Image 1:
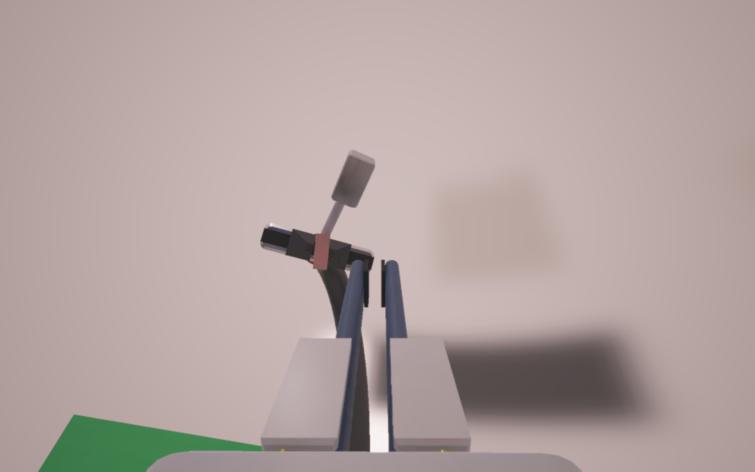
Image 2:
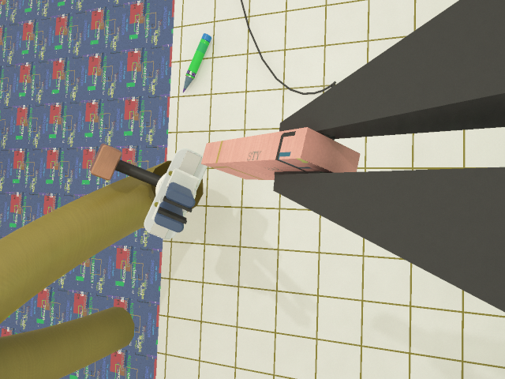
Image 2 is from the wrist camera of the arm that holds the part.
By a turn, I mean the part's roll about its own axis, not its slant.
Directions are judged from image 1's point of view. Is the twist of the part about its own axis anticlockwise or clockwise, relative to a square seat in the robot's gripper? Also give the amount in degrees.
anticlockwise, 10°
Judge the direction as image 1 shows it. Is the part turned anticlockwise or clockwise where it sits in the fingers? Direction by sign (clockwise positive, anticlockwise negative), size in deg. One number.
-10
